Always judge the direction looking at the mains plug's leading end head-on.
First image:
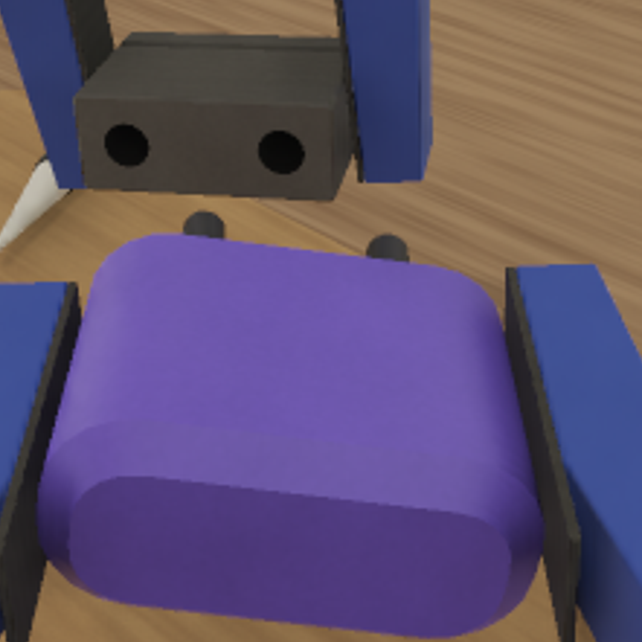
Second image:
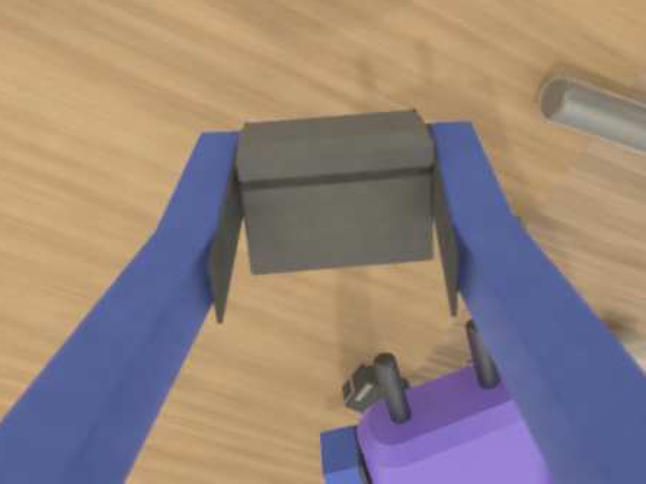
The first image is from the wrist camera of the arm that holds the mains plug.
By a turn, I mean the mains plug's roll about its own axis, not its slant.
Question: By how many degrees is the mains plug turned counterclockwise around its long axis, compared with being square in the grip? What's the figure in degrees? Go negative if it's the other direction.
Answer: 10
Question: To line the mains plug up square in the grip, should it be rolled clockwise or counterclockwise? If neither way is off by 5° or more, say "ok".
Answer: Clockwise
